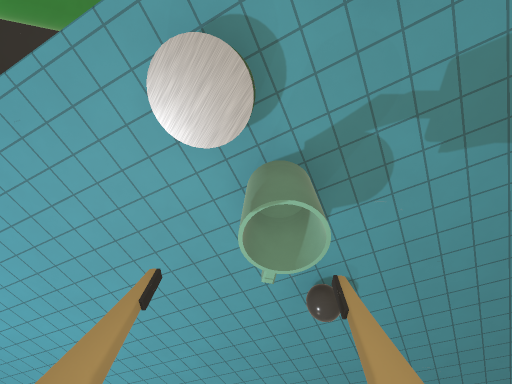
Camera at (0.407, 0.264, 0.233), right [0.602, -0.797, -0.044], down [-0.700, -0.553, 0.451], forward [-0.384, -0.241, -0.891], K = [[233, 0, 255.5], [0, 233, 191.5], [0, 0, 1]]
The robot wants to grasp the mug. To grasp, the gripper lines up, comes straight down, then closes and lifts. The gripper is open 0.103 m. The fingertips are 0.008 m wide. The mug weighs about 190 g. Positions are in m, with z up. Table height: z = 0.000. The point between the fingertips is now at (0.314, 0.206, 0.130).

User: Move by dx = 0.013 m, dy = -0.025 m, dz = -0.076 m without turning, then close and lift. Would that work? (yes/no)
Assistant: yes
